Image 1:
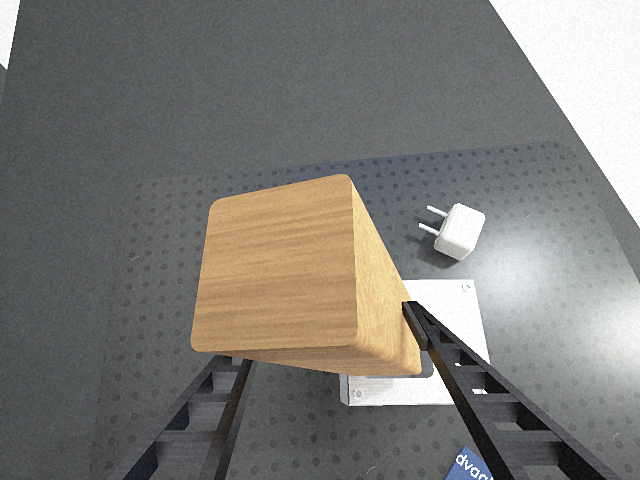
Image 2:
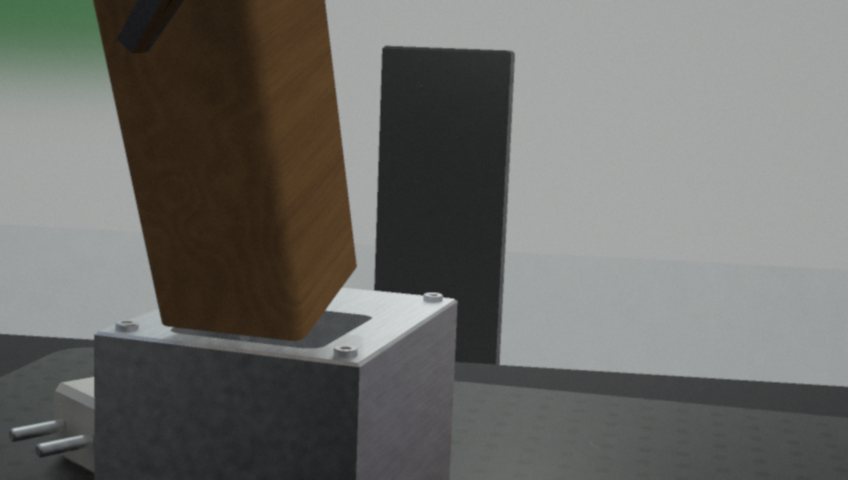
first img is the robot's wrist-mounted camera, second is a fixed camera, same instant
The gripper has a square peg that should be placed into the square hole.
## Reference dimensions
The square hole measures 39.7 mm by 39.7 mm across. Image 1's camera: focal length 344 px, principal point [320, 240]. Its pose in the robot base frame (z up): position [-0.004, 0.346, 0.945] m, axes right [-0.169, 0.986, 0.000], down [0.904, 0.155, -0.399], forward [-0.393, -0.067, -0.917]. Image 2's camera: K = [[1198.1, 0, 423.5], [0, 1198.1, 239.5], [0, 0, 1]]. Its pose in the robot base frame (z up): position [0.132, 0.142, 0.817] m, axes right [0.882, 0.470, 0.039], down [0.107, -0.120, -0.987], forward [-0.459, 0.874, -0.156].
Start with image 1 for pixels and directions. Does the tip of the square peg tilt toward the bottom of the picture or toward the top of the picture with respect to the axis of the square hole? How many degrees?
0°
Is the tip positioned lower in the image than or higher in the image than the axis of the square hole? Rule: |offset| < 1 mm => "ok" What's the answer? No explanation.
ok
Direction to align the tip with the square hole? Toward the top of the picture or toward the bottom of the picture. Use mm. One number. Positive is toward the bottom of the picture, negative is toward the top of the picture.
-0.3
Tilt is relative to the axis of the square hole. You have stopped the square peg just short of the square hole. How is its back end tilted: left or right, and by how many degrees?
Left, 20°
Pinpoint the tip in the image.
[381, 337]
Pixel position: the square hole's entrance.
[394, 339]
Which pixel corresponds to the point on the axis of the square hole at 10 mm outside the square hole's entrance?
[397, 337]
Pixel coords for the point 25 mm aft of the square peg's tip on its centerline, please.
[371, 330]
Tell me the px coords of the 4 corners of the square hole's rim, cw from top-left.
[356, 304], [425, 303], [435, 377], [360, 378]
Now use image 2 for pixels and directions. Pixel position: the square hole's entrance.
[275, 323]
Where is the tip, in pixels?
[262, 292]
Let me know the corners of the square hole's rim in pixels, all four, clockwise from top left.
[163, 331], [238, 301], [377, 316], [318, 350]
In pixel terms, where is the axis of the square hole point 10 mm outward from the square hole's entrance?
[275, 284]
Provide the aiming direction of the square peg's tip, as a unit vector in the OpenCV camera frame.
[0.08, 0.88, 0.47]
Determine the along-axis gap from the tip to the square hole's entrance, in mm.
9.3
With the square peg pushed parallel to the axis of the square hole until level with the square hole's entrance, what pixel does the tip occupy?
[261, 330]
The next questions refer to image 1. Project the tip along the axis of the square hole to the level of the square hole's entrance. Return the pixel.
[379, 340]
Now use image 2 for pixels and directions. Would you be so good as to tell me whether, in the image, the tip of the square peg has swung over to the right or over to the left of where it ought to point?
It has swung 9° over to the right.
